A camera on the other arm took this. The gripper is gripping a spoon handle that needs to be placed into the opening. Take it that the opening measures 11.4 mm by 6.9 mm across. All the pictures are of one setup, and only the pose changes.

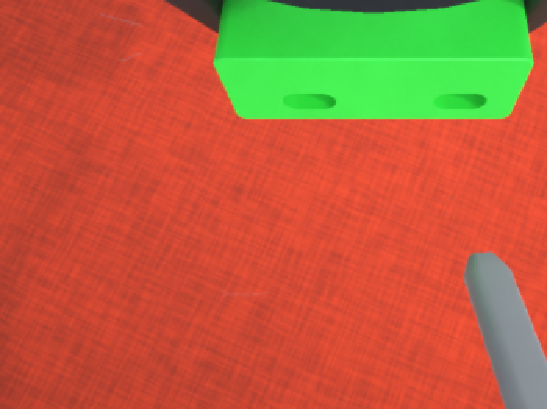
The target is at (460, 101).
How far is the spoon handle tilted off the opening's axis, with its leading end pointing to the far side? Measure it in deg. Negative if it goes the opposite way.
+17
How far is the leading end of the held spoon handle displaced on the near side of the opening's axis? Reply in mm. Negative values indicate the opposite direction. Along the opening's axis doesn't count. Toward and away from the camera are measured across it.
-12.5
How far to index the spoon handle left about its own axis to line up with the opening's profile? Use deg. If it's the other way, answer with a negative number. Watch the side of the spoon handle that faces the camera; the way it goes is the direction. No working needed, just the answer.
+13
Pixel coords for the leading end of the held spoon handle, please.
(481, 257)

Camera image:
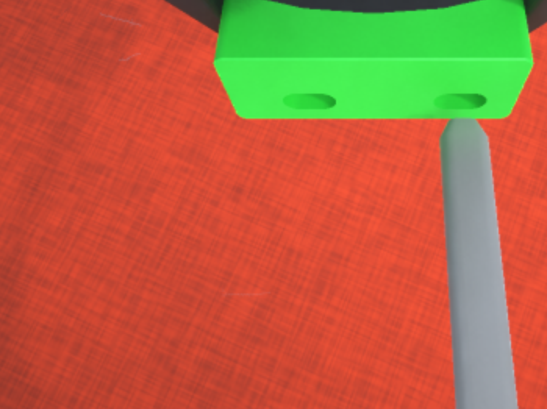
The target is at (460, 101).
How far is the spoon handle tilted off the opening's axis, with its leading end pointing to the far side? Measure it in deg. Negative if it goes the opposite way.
0
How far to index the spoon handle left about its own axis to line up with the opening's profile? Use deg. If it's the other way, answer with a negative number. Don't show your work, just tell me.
0
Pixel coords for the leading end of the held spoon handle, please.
(462, 121)

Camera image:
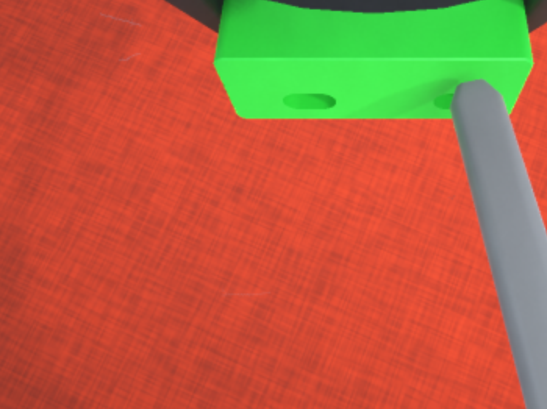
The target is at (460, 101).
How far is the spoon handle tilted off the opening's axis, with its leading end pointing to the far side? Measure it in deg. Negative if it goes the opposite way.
+2
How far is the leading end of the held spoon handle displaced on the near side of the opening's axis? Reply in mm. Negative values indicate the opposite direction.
+11.9
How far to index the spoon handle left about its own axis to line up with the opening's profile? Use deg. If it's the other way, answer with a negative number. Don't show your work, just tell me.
-9
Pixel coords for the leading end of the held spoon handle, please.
(471, 85)

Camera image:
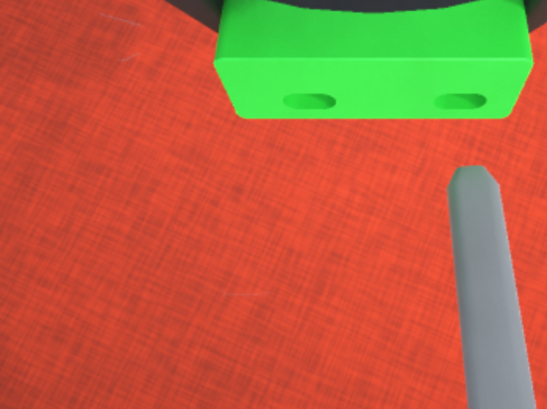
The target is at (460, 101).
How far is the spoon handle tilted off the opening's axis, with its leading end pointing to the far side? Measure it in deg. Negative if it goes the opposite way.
+10
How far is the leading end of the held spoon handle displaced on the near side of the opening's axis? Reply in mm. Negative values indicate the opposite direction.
+1.3
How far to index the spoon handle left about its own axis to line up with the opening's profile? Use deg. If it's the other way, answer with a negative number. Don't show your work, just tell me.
-5
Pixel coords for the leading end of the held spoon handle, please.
(470, 170)

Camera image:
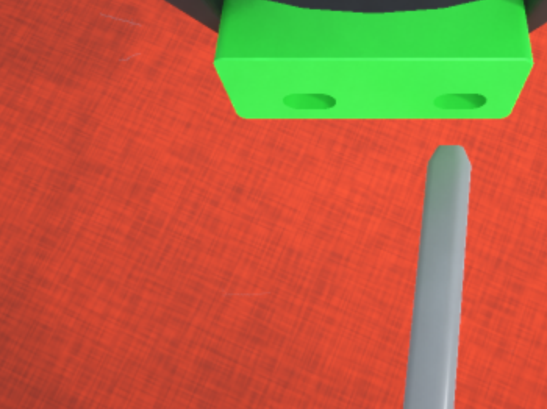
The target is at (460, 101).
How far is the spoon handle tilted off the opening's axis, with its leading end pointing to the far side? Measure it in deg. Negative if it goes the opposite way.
-8
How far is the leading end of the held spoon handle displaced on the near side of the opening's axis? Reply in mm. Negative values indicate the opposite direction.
-10.9
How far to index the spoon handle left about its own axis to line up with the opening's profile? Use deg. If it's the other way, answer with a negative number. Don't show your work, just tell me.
-29
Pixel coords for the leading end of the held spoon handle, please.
(450, 147)

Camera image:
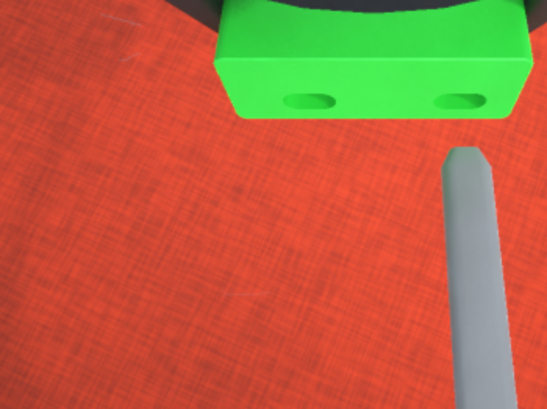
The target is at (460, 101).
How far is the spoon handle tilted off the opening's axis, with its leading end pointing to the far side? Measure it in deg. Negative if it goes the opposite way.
0
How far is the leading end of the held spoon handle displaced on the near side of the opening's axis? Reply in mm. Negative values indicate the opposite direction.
0.0
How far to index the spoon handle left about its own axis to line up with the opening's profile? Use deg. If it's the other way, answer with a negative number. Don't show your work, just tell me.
0
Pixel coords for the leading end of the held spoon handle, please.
(464, 150)

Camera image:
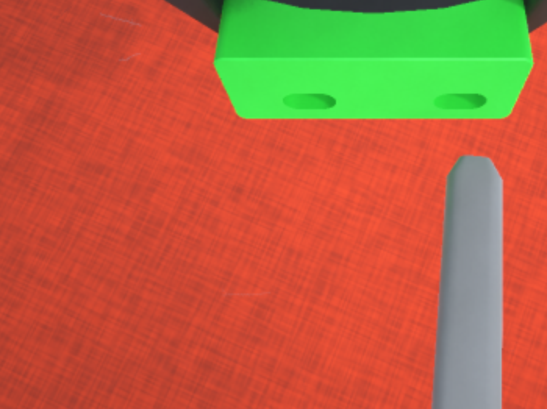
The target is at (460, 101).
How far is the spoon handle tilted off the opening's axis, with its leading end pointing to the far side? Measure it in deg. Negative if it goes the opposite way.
+6
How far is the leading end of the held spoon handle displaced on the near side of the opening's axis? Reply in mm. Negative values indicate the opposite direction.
+7.8
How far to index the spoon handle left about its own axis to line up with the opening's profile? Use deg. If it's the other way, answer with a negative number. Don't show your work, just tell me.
-3
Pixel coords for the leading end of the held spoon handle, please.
(474, 160)

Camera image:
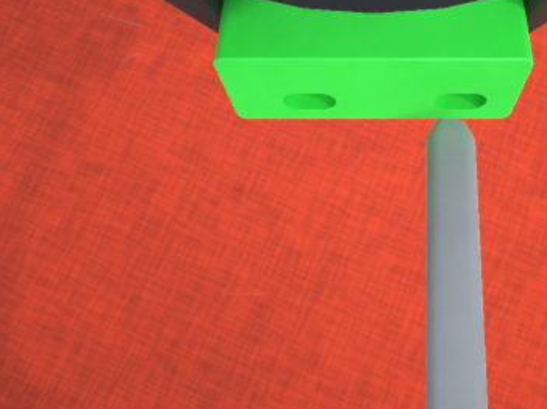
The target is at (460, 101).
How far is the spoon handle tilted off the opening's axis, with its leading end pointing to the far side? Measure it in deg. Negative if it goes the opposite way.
+1
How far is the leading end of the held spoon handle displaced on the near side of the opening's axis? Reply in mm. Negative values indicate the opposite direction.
+0.5
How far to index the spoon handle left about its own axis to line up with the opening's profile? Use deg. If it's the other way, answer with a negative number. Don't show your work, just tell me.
0
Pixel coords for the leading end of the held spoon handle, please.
(450, 122)
